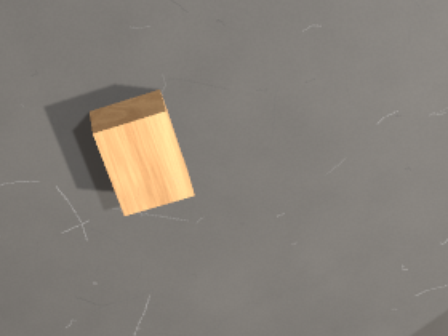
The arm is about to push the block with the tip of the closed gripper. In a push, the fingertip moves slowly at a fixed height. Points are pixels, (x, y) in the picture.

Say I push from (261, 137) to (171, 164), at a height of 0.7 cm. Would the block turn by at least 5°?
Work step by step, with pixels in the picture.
In the picture, it goes mostly left.
The center of mass is at (142, 153).
The push's line passes below the center of mass.
Pushing left, below the center of mass, turns it clockwise.
Answer: Yes.
